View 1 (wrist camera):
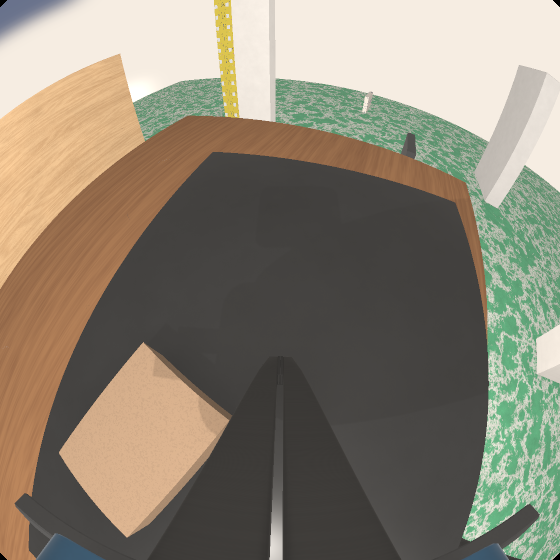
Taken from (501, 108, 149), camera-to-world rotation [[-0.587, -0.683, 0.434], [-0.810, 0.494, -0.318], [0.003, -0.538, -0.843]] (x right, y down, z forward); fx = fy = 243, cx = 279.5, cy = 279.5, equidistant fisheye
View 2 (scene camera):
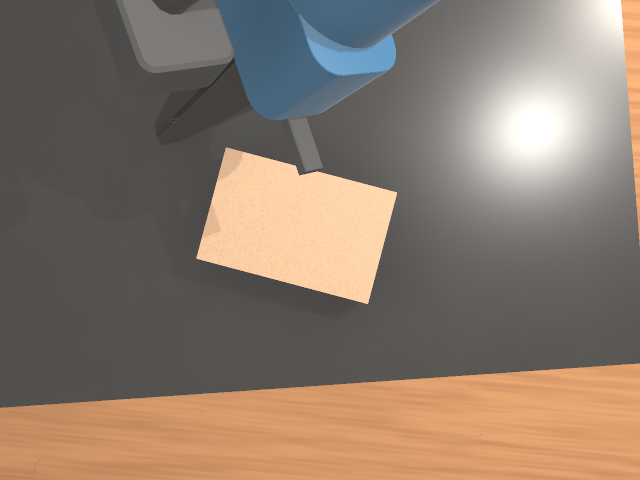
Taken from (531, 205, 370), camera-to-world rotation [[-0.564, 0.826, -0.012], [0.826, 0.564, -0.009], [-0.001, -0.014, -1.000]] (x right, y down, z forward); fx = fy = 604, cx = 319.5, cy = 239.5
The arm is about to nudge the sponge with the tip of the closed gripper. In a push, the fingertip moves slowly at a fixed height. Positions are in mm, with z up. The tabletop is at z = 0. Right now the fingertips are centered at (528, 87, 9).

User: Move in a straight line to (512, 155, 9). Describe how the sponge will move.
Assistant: It slides, and turns clockwise by about 25° (seen from above).

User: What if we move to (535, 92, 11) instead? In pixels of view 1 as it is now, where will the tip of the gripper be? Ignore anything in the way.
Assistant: (266, 355)
